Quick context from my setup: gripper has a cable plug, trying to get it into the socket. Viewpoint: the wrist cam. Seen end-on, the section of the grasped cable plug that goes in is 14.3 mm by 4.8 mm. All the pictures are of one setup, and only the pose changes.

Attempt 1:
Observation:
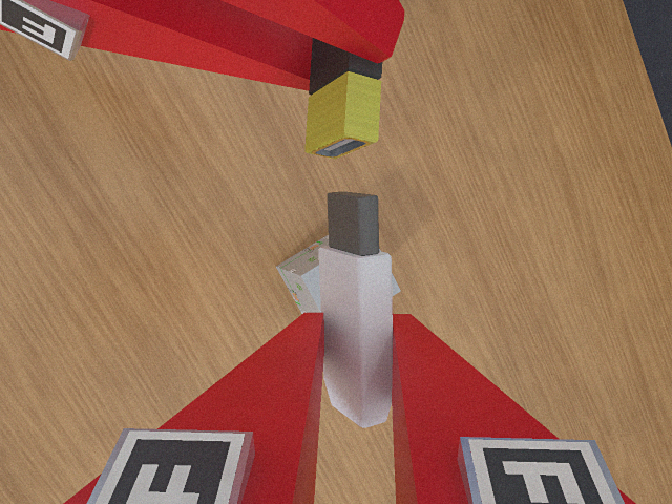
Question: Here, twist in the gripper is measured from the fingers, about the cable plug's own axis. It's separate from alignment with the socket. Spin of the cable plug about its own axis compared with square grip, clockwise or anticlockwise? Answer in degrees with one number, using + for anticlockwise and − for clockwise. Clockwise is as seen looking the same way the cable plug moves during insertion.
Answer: -32

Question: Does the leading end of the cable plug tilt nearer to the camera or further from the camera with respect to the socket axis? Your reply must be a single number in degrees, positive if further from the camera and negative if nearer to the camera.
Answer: -17

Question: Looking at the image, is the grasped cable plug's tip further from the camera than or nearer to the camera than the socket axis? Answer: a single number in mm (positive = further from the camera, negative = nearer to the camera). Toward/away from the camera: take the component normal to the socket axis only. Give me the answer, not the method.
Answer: -1

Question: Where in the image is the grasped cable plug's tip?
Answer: [351, 194]

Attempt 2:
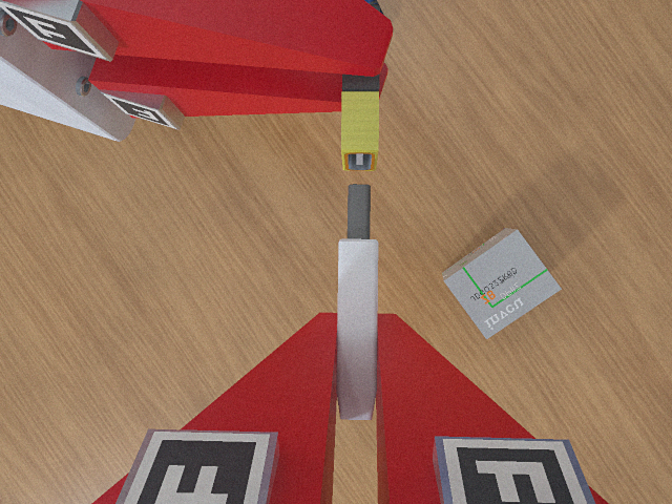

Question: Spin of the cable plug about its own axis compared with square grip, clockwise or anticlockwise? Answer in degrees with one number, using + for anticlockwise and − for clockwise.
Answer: 0

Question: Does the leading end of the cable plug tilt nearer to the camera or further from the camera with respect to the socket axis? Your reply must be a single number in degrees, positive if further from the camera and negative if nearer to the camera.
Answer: 0

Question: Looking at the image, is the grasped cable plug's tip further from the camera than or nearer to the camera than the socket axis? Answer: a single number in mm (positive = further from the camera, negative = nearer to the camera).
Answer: 0

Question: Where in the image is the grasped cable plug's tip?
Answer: [359, 190]
